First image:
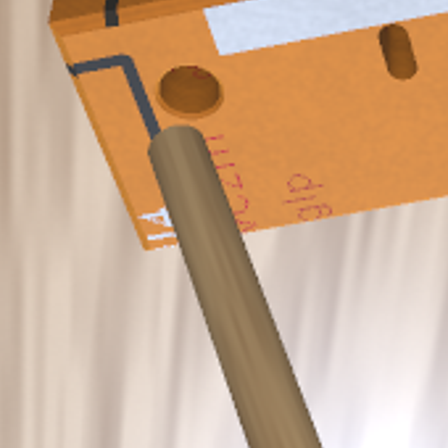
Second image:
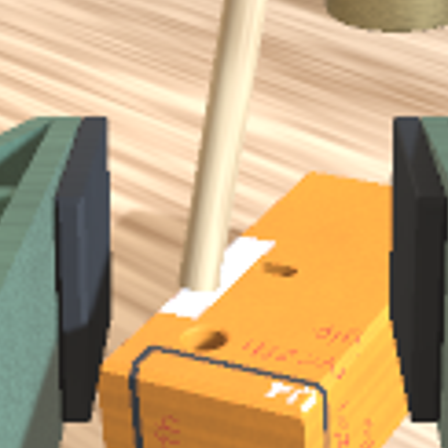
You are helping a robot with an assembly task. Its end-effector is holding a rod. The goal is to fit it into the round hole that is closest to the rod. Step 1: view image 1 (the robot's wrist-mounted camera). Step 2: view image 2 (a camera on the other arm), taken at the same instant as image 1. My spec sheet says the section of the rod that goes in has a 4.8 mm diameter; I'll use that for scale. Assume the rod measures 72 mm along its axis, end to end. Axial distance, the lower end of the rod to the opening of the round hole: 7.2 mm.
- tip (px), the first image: (176, 147)
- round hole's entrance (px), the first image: (189, 92)
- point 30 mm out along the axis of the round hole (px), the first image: (159, 347)
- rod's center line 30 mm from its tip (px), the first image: (272, 412)
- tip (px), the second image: (198, 286)
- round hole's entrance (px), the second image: (204, 338)
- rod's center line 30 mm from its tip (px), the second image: (240, 31)
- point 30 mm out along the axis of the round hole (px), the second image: (188, 103)
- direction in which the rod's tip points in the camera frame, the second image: [-0.16, 0.97, 0.19]
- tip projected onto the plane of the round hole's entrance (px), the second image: (202, 340)
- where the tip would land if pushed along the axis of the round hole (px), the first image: (183, 93)
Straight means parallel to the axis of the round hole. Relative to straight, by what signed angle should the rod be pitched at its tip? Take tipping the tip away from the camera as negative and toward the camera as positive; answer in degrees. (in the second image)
-12°
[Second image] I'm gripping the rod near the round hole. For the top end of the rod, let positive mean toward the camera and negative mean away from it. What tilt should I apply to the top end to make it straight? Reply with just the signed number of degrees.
12
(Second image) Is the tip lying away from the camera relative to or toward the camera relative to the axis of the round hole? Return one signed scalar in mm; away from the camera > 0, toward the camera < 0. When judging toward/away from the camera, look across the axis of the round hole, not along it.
0
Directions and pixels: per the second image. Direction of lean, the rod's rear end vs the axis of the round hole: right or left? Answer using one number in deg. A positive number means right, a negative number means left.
+13
